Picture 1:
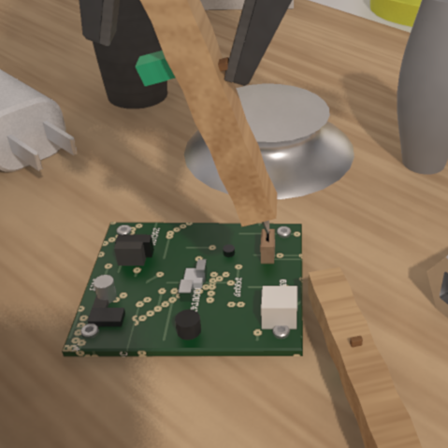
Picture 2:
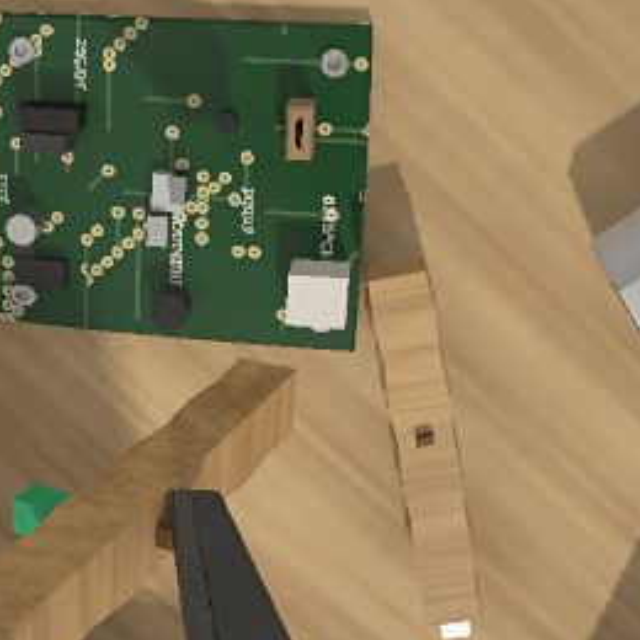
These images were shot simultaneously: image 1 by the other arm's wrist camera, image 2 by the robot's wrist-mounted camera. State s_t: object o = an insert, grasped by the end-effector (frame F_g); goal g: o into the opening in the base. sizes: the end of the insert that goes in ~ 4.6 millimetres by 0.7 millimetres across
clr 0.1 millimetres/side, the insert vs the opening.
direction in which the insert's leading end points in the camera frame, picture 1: [0.25, 0.74, 0.62]
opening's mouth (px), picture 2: [298, 133]
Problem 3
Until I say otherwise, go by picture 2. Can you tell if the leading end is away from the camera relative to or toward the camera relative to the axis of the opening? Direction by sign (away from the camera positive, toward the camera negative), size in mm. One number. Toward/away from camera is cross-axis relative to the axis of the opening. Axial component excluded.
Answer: 25.9
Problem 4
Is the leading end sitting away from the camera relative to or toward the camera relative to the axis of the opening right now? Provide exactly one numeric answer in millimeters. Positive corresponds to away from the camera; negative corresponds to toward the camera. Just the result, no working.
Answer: 25.9
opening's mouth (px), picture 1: [267, 236]
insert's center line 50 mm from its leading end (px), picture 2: [73, 570]
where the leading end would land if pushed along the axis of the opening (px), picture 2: [300, 311]
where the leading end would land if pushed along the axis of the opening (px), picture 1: [269, 305]
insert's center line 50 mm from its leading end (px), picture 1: [180, 19]
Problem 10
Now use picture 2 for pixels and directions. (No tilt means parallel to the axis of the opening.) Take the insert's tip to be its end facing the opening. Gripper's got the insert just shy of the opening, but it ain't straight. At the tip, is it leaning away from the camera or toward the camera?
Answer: Toward
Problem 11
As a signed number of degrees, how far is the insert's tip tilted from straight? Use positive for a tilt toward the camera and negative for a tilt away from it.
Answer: +5°
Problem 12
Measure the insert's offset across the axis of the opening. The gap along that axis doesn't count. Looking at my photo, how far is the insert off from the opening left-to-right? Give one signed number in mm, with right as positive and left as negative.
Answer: +7.5 mm
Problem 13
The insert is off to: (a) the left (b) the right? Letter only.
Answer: b
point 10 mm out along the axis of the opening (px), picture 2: [292, 149]
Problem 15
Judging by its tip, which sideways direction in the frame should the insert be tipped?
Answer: Left
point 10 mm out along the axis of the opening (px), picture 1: [266, 208]
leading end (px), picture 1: [267, 228]
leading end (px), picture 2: [283, 379]
